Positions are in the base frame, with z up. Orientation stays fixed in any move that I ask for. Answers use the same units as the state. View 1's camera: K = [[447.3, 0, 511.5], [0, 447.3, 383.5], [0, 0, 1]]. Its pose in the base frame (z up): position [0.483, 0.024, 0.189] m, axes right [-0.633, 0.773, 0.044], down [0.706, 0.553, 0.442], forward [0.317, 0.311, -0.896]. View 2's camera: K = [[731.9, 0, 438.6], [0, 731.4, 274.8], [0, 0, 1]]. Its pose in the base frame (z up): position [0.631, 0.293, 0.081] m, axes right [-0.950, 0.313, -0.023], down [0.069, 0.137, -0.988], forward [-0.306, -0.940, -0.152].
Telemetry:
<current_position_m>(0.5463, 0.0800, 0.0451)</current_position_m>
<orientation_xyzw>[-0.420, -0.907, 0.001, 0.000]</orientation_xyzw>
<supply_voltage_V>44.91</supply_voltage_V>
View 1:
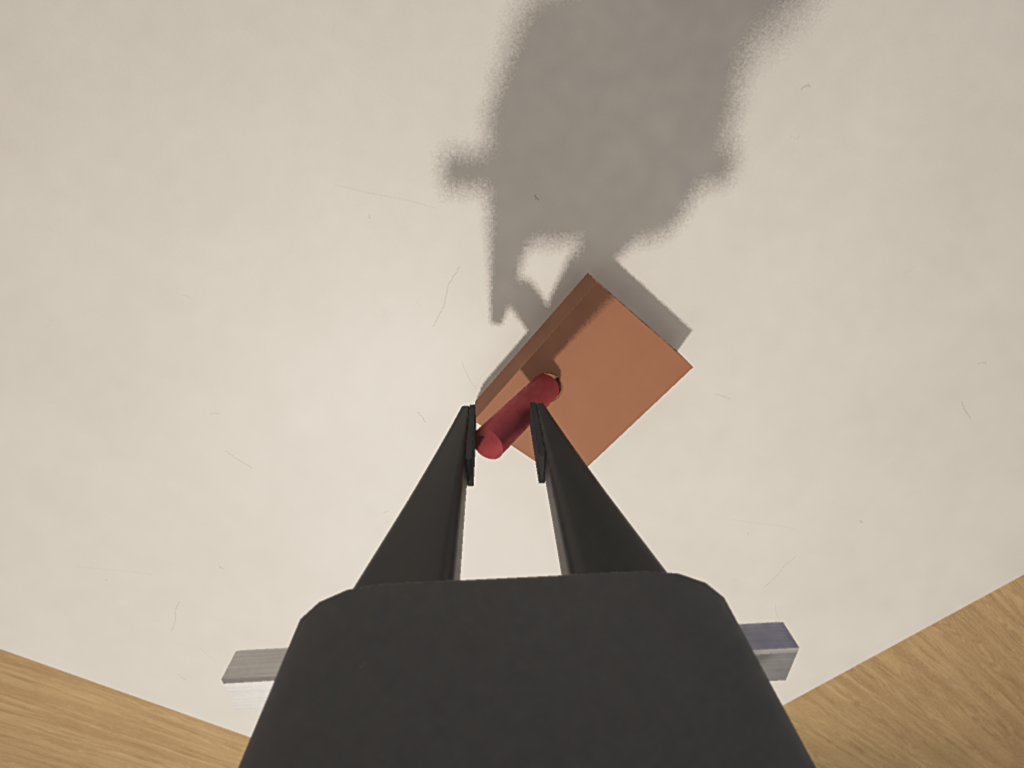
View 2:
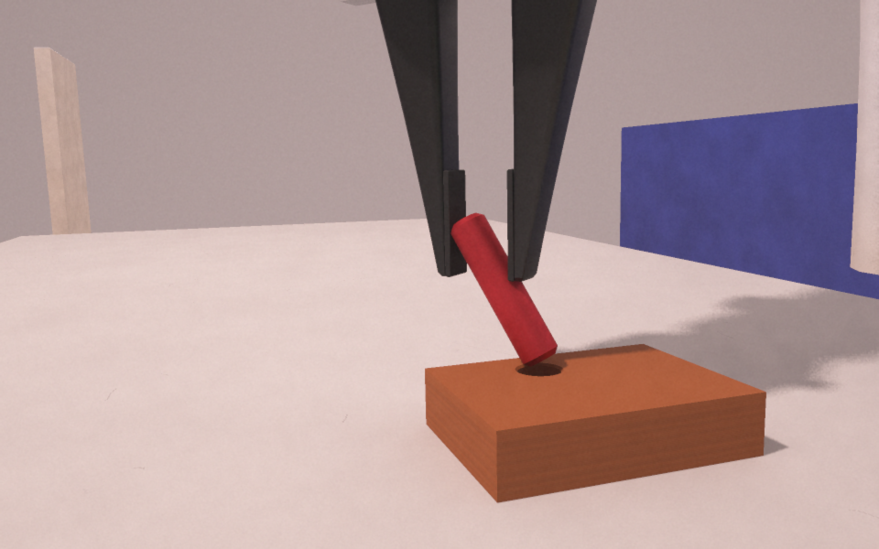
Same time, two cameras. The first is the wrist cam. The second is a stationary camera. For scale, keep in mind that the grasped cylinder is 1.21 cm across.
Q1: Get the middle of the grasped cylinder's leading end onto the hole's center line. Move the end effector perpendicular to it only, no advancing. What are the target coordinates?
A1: (0.5483, 0.0815, 0.0451)
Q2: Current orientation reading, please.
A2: [-0.420, -0.907, 0.001, 0.000]
